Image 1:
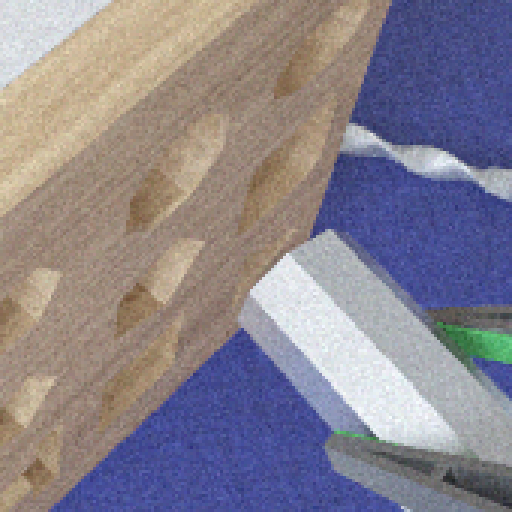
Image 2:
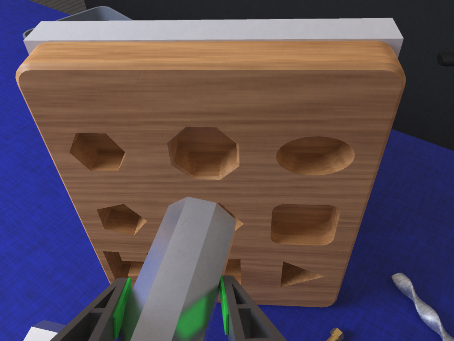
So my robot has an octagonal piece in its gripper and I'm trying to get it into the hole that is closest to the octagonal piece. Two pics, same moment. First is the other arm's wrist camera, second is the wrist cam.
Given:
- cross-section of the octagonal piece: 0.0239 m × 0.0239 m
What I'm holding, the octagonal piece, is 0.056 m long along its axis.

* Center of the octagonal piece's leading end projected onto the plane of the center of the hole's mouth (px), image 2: (209, 167)
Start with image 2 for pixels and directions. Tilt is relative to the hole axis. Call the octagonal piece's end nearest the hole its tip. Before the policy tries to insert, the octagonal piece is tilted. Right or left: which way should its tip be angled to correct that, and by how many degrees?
Left, 9 degrees
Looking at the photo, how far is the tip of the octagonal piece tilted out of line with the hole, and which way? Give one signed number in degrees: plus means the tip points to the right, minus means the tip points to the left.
9°
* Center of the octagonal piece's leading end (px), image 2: (202, 221)
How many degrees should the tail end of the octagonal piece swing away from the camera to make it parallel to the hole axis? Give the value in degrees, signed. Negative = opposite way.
-3
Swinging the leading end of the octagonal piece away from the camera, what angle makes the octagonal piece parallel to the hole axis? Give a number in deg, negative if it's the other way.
3
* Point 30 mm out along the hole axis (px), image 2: (194, 215)
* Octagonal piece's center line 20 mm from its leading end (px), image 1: (368, 359)
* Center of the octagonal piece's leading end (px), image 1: (292, 276)
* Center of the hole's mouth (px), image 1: (177, 173)
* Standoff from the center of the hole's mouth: 26.9 mm
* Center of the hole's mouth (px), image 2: (203, 154)
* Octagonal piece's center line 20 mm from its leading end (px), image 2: (184, 270)
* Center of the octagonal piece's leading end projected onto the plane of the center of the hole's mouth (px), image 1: (180, 188)
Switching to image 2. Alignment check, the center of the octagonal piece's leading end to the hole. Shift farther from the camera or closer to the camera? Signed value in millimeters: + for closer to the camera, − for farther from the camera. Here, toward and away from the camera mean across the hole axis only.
6.5
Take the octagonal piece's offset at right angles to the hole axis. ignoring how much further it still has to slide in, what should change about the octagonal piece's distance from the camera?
make it closer
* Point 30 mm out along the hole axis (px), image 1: (306, 274)
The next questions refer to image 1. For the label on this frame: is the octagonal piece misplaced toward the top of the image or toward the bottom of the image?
Bottom
